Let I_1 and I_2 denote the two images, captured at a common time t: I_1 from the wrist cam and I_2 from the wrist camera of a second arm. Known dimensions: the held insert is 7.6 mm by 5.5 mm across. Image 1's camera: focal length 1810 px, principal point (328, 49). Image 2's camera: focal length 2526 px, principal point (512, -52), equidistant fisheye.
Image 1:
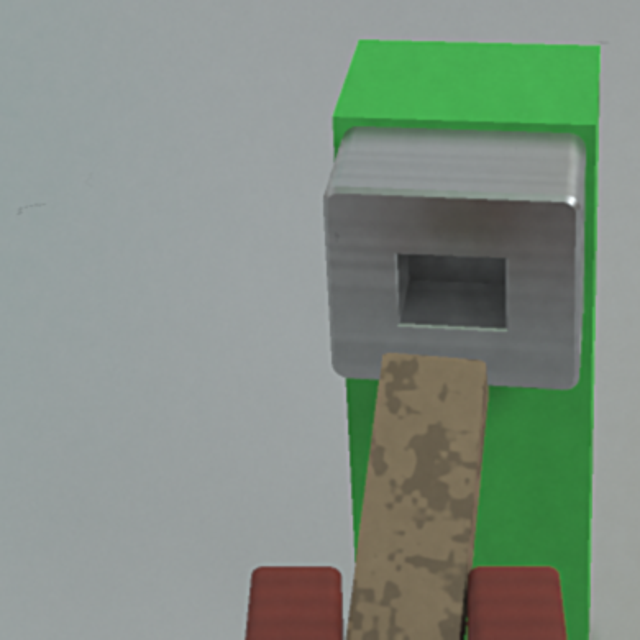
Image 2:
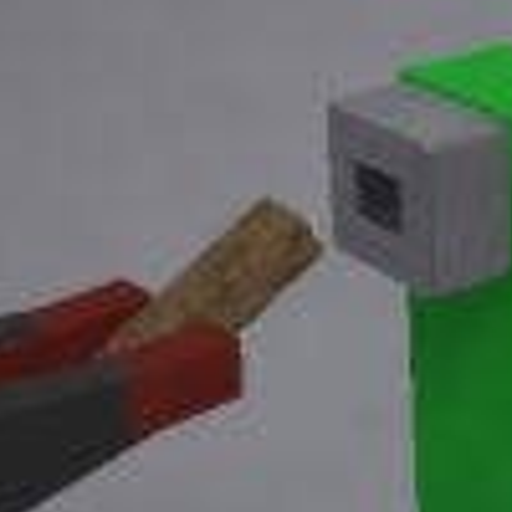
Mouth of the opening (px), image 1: (451, 292)
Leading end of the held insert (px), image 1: (436, 369)
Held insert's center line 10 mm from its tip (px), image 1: (422, 498)
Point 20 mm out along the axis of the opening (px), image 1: (423, 447)
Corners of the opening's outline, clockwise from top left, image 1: (396, 254), (506, 259), (506, 330), (399, 324)
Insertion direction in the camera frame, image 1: [0.16, -0.42, 0.89]
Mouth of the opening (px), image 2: (377, 199)
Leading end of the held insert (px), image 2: (296, 222)
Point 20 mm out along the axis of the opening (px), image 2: (220, 242)
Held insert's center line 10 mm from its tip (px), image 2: (229, 284)
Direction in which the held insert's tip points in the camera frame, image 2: [0.69, -0.64, 0.34]
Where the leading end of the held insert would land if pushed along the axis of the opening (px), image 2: (377, 199)
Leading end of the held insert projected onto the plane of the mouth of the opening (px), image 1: (450, 293)
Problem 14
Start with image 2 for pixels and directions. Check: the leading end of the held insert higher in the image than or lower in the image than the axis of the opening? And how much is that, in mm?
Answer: 0.0 mm
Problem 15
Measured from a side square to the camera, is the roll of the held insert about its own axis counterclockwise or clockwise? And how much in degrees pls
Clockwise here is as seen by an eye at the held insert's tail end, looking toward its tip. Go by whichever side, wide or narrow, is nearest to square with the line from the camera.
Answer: Hard to tell from this view: somewhere between 56° clockwise and 21° clockwise. A closer look or another angle would help.
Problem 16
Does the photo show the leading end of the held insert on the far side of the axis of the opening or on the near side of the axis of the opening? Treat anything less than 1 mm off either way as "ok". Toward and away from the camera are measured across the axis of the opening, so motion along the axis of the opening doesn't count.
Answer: ok
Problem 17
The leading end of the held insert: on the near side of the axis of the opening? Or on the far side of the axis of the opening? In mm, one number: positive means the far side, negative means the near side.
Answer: 0.1
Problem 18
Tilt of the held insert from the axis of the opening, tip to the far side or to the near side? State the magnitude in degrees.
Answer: 15° to the near side
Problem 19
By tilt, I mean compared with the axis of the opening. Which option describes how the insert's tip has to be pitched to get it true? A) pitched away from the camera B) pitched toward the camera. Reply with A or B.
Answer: A
